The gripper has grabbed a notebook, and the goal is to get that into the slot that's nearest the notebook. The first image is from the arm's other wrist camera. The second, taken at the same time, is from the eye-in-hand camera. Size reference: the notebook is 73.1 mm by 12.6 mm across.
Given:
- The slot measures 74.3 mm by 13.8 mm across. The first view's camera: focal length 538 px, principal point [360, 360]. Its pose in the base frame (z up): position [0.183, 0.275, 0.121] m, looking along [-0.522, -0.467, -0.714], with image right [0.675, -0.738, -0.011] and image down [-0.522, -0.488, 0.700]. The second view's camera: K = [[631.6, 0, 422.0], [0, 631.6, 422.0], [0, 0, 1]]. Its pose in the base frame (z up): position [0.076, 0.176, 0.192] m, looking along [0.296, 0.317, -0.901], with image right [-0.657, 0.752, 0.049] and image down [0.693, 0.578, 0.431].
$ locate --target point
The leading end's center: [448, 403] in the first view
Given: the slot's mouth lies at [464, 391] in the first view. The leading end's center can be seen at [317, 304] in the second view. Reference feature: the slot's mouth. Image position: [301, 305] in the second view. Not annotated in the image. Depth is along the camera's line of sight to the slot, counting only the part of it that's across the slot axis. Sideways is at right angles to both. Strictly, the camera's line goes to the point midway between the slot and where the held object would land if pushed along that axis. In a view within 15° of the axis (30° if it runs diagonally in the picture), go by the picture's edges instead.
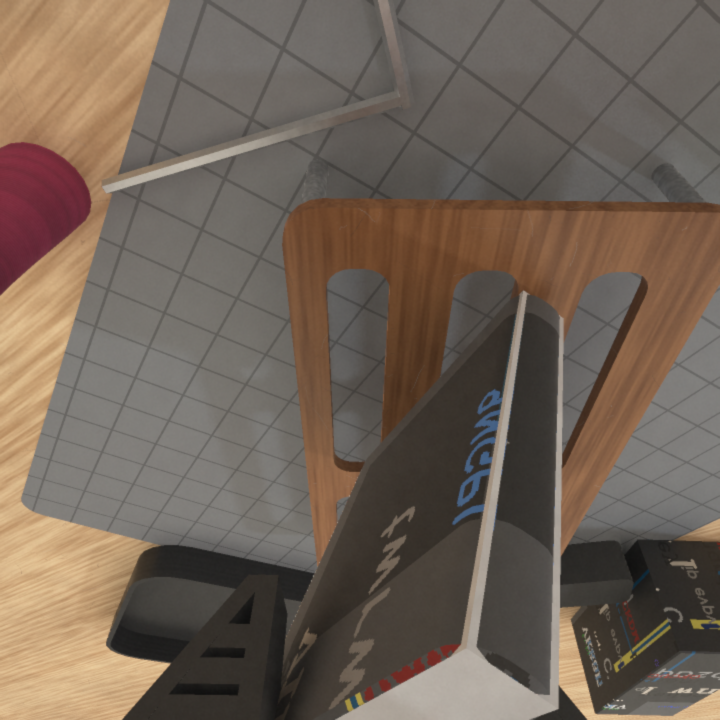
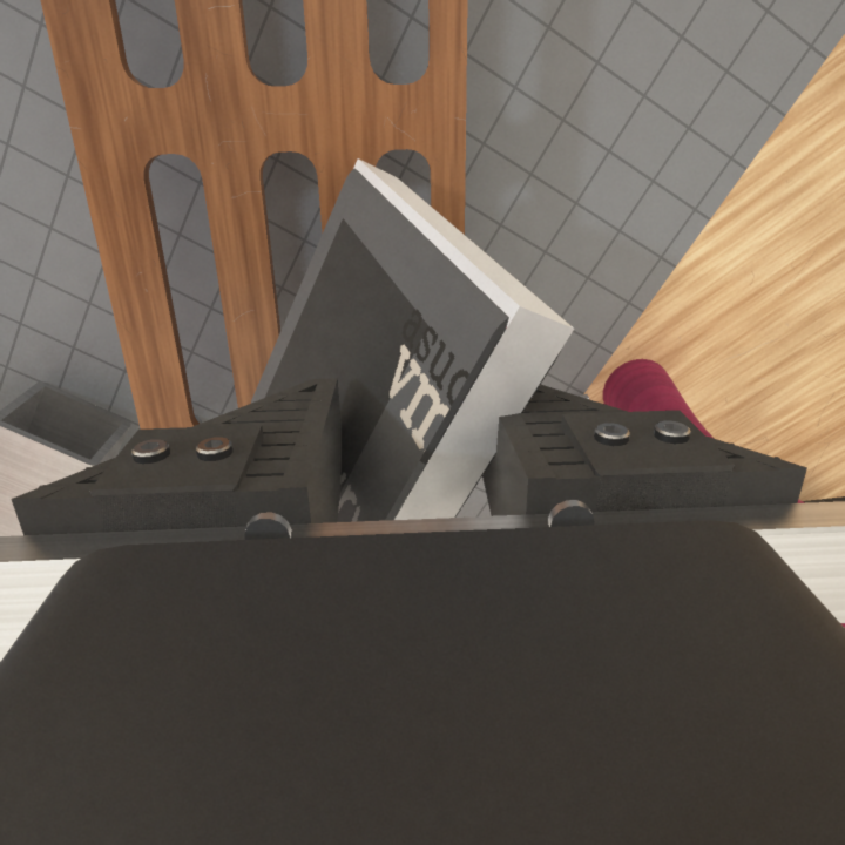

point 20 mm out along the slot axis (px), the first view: [476, 455]
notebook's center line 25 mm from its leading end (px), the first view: [427, 471]
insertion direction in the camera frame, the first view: [0.01, -0.70, 0.71]
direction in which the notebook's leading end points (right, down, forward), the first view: [0.31, -0.52, 0.80]
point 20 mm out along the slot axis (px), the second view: [291, 327]
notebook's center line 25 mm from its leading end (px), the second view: [341, 350]
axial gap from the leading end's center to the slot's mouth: 3.5 mm
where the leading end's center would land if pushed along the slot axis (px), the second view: [318, 301]
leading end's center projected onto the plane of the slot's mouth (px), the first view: [446, 393]

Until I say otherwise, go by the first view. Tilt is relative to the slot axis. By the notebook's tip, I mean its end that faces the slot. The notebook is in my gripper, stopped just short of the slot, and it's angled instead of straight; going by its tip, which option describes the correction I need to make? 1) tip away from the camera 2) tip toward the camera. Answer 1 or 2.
2

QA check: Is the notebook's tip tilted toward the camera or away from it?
The tip is tilted 15° away from the camera.

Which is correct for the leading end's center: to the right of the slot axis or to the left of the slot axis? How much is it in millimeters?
4.6 mm left

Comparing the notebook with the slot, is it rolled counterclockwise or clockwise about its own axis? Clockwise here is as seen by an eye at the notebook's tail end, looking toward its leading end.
clockwise

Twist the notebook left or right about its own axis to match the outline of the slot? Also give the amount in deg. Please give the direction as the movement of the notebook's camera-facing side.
28° left

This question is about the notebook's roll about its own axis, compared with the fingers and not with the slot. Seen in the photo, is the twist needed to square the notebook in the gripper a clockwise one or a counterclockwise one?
It's a counterclockwise twist.

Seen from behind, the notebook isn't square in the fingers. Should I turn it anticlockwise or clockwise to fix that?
anticlockwise
